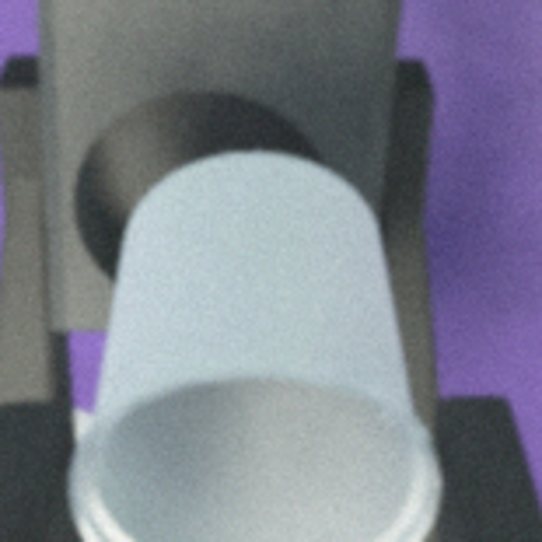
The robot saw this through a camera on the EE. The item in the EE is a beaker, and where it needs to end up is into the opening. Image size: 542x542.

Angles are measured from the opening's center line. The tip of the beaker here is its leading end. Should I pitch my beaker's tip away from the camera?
Yes.
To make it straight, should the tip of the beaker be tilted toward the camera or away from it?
The tip should be tilted 9.1° away from the camera.
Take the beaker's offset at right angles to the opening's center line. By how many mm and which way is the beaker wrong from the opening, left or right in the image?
6 mm right
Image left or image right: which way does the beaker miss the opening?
Image right
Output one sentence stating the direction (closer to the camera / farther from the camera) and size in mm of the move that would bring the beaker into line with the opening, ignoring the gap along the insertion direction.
Move it 1 mm farther from the camera.
